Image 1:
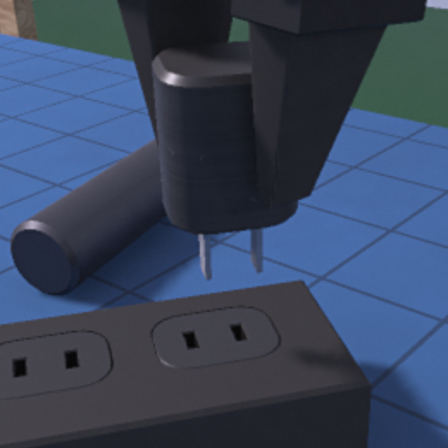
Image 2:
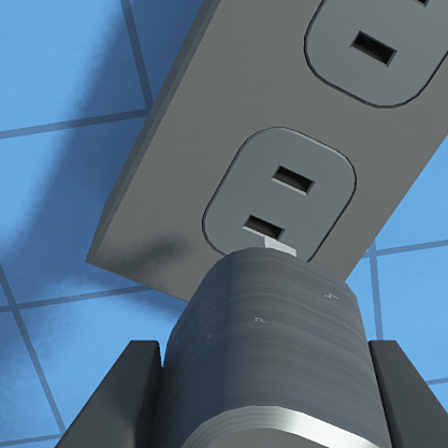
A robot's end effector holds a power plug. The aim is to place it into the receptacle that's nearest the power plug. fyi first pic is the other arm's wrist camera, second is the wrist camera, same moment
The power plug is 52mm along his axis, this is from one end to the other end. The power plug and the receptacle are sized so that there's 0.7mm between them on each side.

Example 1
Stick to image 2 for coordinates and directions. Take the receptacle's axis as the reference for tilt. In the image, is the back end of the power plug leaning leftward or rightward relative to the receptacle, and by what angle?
Leftward, 1.9°

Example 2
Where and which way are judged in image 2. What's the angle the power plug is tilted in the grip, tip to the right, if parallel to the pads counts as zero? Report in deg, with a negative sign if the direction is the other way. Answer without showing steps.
-0.7

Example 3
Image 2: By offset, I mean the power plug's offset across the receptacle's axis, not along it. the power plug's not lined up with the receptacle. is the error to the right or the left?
to the left

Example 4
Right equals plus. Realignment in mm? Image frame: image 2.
4.7 mm

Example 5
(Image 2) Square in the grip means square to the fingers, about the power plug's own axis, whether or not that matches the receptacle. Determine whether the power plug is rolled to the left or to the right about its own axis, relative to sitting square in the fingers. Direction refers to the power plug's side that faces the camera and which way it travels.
Right

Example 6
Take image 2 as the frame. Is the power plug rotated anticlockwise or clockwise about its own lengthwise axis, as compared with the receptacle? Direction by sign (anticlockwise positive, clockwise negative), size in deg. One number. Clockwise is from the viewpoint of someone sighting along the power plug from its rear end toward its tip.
-0.9

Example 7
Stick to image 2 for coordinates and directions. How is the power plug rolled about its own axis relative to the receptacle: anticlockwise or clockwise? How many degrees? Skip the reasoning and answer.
0.9 degrees clockwise

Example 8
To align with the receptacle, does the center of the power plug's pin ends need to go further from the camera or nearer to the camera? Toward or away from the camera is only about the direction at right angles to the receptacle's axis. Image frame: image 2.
Nearer

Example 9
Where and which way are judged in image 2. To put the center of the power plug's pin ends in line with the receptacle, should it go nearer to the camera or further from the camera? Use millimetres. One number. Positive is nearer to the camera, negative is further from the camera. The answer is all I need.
2.2
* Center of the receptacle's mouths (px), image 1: [215, 335]
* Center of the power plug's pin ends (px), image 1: [231, 270]
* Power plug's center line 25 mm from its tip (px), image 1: [228, 176]
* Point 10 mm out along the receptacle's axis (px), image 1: [213, 302]
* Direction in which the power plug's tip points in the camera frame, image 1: [0.01, 0.82, 0.57]
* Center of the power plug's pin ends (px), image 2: [260, 270]
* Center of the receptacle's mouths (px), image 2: [278, 205]
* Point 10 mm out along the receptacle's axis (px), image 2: [281, 229]
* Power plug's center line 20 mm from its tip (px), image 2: [262, 341]
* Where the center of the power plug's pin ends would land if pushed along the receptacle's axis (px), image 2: [256, 216]
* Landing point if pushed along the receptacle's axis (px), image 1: [234, 338]

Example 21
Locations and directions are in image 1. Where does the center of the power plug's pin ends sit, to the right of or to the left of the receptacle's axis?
Right

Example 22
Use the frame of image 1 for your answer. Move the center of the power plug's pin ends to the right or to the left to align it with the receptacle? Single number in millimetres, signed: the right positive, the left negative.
-4.9
